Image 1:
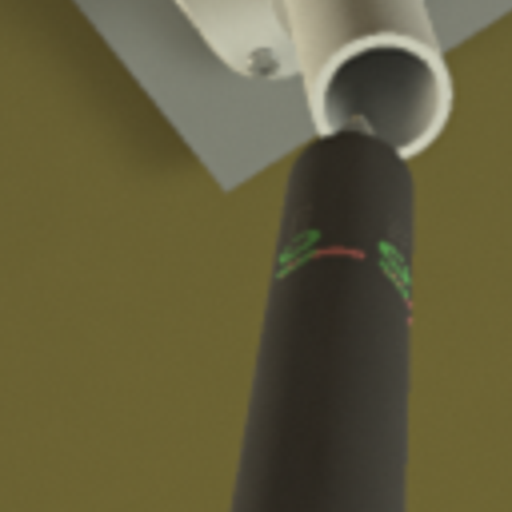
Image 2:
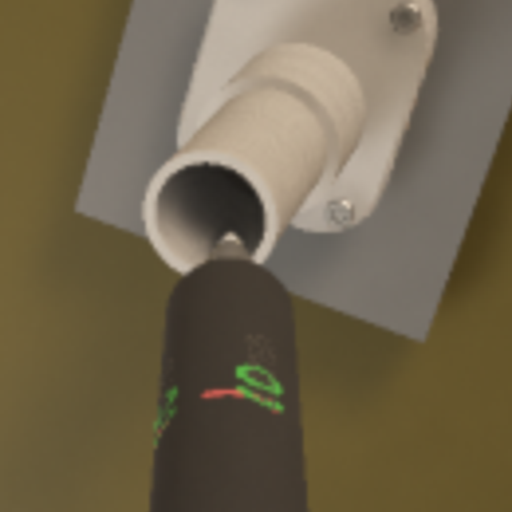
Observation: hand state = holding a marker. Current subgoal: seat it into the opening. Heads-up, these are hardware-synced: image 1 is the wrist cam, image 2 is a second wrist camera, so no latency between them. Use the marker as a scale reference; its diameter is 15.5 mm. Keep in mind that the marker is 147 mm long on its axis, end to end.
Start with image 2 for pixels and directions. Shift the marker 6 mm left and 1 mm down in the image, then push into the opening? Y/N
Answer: No. Swing the marker's back end 14 degrees left, pivoting on its leading end. Then make that move, and slide it straight in.
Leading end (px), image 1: (357, 120)
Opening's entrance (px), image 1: (381, 100)
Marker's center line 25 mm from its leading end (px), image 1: (351, 188)
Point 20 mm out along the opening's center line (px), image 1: (404, 176)
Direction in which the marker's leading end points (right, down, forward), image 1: [0.03, -0.58, 0.81]
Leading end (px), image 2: (230, 238)
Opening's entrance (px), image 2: (210, 217)
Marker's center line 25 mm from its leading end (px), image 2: (229, 311)
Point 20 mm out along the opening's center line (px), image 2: (170, 265)
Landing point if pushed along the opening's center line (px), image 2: (248, 214)
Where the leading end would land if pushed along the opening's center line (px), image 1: (347, 82)
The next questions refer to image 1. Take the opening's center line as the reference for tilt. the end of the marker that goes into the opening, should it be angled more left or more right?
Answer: left
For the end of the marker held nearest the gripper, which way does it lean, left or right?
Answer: left
